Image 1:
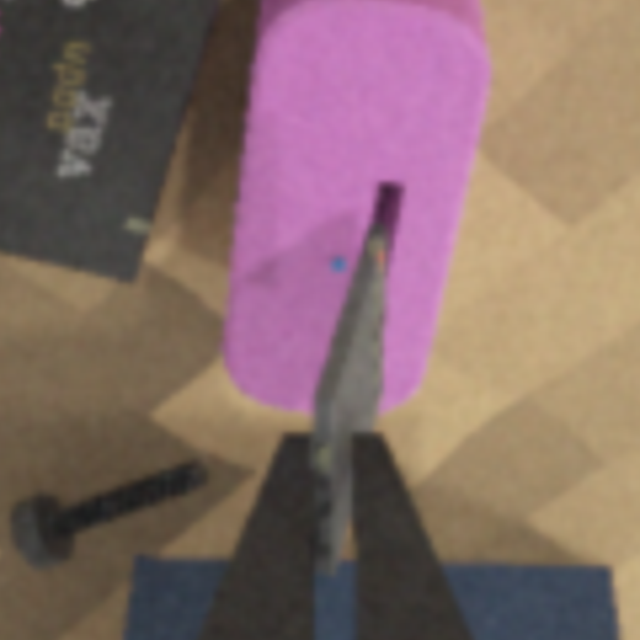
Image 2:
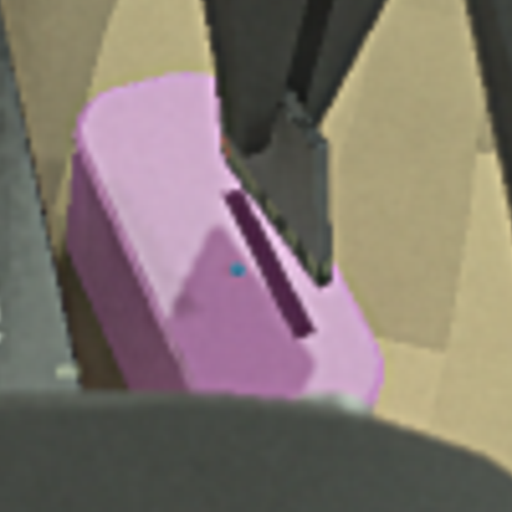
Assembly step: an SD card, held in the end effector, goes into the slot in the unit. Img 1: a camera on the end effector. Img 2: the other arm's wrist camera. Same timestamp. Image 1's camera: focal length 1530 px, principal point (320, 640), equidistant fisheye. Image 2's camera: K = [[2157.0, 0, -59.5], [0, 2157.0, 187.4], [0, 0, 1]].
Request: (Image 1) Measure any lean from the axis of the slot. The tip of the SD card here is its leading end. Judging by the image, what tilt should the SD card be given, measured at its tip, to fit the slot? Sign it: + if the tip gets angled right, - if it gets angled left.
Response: -10°
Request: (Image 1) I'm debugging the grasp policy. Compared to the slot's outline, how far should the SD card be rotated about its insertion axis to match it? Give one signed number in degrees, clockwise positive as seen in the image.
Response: 8°
